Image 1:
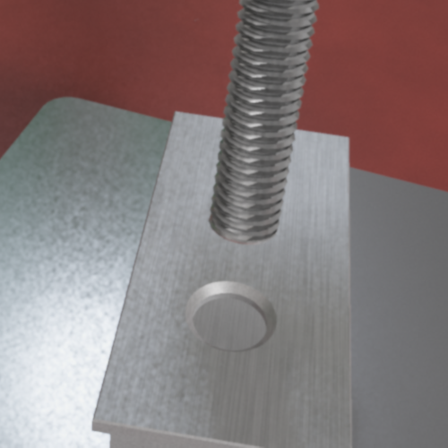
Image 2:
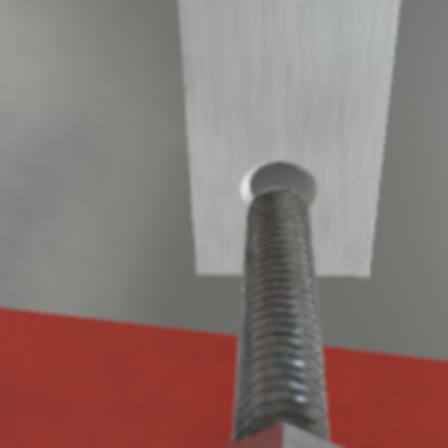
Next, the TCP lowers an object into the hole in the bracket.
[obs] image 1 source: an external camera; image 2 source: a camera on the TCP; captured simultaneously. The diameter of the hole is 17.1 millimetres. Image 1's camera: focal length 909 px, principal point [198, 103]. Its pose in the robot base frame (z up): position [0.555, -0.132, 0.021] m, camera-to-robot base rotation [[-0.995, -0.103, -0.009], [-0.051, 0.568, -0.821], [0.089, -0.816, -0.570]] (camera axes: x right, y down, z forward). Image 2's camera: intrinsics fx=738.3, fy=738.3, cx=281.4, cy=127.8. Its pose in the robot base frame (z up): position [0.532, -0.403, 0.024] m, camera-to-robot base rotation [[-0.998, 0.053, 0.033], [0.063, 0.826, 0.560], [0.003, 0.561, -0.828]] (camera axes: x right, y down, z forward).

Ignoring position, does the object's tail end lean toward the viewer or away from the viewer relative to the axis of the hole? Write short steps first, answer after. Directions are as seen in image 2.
If it were straight, the object would be seen about 41° from end-on
It's seen about 31° from end-on
Its tail end leans 41 - 31 = 10° toward the viewer, so its leading end points away from the viewer
Answer: toward
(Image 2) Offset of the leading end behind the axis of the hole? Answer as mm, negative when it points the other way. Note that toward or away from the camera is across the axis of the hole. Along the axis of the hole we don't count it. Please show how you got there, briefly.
Image 2: leading end at [278, 212], hole at [279, 190]
Image 1: leading end at [243, 226], hole at [230, 315]
Let g be the gap along the axis, d the offset away from image 2's camera, and s the offset to the right in image 2
s ≈ -0.2 mm
In image 2 it looks 5.6 mm out along the axis: 0.63 g + 0.78 d = 5.6
In image 1 it looks 19.5 mm out along the axis: 0.68 g - 0.74 d + 0.02 s = 19.5
Solving: g = 19.4 mm, d = -8.5 mm
Answer: -8.5
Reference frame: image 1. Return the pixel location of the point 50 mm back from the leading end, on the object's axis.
[277, 16]
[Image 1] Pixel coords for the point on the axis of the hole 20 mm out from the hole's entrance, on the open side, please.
[241, 251]
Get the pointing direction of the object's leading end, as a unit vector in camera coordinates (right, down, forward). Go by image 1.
[-0.12, 0.90, 0.42]
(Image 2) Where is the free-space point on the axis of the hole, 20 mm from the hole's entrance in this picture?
[279, 239]
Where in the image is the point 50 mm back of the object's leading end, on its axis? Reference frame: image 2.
[280, 350]
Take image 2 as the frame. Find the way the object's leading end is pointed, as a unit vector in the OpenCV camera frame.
[-0.01, -0.41, 0.91]
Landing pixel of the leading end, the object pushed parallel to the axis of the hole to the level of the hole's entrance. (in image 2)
[278, 165]
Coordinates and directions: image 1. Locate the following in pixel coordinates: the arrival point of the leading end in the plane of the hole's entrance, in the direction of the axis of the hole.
[233, 287]
